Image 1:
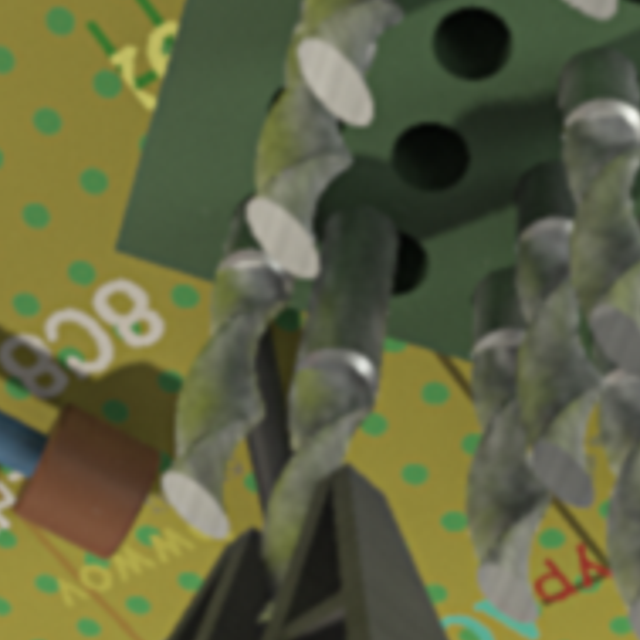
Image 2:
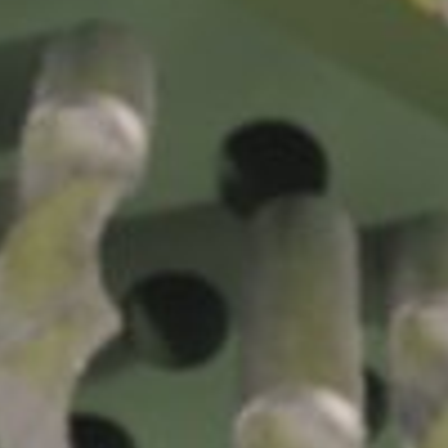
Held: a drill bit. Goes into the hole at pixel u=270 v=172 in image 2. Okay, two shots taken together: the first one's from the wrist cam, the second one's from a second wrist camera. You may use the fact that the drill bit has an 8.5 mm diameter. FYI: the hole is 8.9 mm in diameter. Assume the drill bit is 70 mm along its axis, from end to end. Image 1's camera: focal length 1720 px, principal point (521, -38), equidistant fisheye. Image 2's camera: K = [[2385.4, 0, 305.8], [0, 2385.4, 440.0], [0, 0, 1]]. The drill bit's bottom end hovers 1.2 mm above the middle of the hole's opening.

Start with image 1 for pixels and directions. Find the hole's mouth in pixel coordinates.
(391, 263)

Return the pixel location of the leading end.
(361, 234)

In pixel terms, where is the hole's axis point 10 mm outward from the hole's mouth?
(385, 308)

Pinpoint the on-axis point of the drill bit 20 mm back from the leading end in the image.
(345, 326)

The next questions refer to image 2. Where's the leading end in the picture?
(300, 240)

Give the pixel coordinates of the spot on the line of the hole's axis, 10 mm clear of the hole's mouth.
(268, 229)

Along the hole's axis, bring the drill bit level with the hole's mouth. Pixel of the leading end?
(300, 233)

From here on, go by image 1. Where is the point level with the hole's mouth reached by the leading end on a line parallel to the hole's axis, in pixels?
(362, 229)

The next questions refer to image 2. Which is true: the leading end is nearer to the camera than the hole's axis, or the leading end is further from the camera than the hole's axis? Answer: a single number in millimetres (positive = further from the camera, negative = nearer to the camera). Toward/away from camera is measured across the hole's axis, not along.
5.0

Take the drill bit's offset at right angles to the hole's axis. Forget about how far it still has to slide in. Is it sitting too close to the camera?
No
